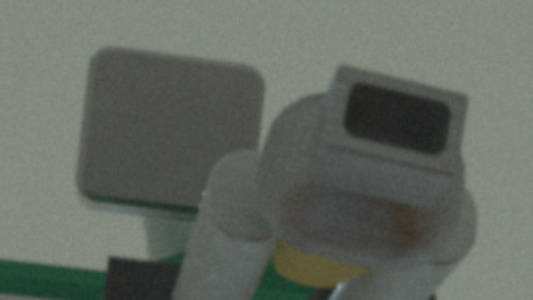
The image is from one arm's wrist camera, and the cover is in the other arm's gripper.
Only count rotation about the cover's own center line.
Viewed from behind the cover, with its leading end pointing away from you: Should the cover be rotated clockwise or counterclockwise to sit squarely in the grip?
clockwise

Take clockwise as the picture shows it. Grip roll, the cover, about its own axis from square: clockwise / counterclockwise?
clockwise
